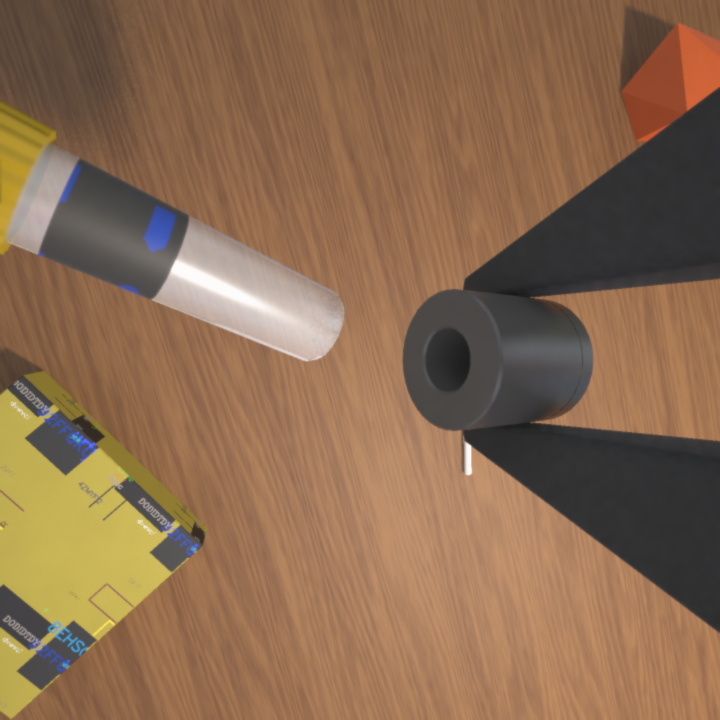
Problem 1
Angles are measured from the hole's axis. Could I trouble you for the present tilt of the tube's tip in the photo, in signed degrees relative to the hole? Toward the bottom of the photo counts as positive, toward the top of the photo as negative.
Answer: +19°

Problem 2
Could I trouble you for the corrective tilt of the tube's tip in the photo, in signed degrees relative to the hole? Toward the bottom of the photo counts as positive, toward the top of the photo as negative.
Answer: -19°

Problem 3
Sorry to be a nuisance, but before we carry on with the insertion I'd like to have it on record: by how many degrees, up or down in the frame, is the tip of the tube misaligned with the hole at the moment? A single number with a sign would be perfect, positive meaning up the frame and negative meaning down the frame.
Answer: -19°

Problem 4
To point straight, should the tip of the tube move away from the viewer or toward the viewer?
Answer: toward

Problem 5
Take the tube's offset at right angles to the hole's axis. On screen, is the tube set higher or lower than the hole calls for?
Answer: higher
